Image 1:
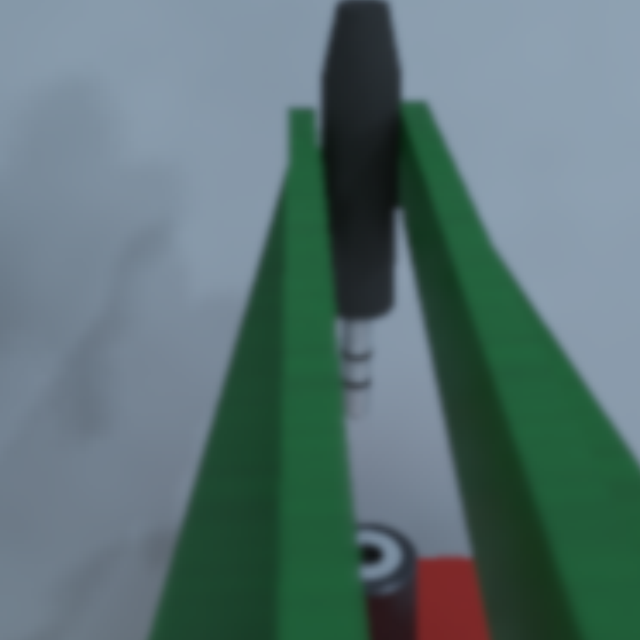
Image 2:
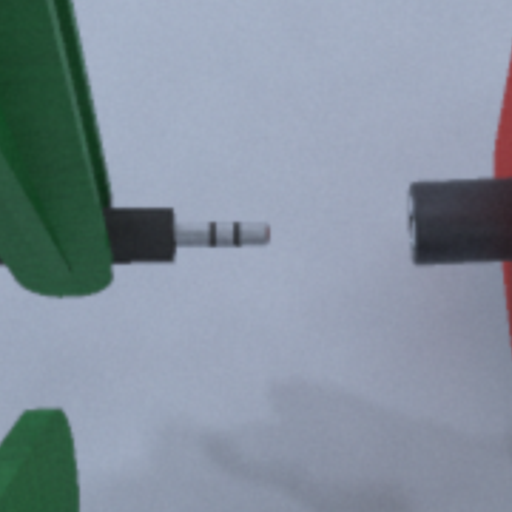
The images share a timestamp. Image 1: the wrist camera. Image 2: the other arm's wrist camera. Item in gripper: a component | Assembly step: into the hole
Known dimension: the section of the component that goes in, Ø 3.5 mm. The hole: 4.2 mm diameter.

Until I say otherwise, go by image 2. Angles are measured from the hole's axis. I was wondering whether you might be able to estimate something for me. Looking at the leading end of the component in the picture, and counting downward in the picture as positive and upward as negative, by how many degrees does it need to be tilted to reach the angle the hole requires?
-1.9°
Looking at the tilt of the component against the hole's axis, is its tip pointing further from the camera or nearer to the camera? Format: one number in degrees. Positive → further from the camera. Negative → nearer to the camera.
-0.5
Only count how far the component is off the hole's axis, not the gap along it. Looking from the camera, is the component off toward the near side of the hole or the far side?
Near side
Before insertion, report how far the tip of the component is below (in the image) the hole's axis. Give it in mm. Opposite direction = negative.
0.5
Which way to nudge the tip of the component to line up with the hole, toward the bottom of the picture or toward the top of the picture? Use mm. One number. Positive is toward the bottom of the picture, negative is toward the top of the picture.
-0.5
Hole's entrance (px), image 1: (367, 554)
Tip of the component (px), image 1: (355, 413)
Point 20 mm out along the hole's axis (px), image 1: (364, 411)
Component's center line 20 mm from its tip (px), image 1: (358, 252)
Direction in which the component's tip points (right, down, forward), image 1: [0.01, 0.93, 0.37]
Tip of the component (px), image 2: (270, 234)
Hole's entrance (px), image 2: (411, 224)
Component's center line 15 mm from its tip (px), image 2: (166, 235)
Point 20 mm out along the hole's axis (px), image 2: (273, 230)
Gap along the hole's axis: 20.5 mm
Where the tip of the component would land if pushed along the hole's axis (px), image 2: (412, 227)
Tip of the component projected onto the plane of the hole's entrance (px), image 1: (358, 561)
